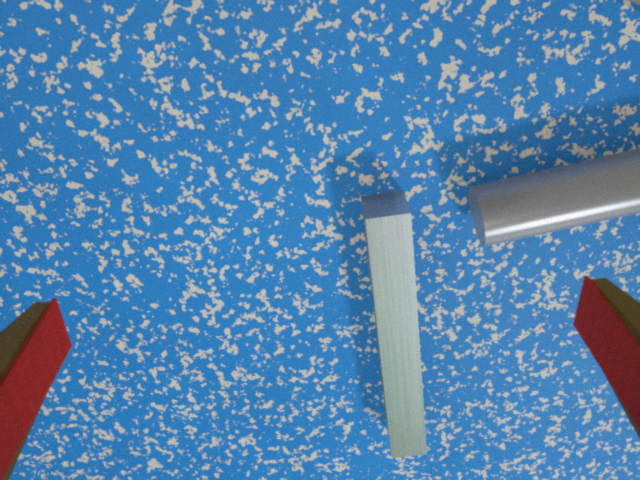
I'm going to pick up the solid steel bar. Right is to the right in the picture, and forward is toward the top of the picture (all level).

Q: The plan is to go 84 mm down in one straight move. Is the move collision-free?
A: Yes
